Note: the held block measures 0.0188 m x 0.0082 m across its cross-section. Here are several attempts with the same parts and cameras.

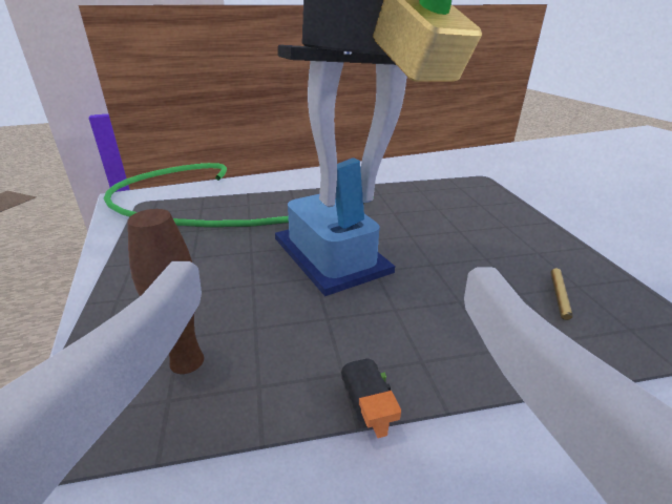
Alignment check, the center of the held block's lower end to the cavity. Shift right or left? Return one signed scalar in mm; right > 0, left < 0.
-4.1
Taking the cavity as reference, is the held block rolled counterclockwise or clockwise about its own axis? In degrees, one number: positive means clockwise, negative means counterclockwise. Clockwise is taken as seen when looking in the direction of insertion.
-6
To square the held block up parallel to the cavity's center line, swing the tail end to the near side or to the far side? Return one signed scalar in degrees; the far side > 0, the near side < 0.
+4
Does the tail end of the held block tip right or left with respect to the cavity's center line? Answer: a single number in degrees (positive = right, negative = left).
-7
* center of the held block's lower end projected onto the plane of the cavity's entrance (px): x=351, y=224
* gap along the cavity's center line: 1.8 mm

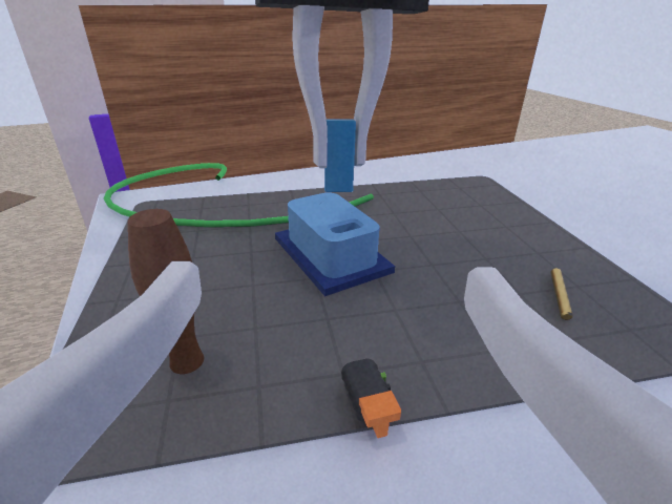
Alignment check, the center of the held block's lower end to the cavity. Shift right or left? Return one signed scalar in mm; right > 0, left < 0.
+5.4
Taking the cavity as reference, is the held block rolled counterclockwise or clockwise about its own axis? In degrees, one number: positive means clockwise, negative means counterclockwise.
+27
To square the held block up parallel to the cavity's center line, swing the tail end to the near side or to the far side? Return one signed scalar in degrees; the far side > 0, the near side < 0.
-6
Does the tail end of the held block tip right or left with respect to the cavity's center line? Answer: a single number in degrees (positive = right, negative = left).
+1
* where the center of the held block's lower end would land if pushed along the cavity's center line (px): x=338, y=228
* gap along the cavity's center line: 28.3 mm

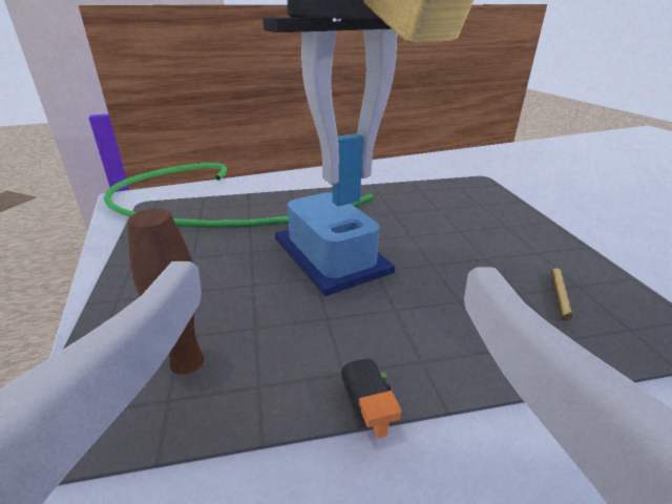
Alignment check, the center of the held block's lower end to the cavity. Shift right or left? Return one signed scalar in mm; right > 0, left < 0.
0.0
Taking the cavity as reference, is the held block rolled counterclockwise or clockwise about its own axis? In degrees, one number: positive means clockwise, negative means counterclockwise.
0
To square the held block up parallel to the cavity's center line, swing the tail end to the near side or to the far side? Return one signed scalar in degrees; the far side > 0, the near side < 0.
0
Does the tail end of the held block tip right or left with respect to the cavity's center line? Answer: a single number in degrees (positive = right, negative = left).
0
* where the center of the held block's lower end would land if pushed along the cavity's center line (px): x=345, y=225
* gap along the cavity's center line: 18.3 mm
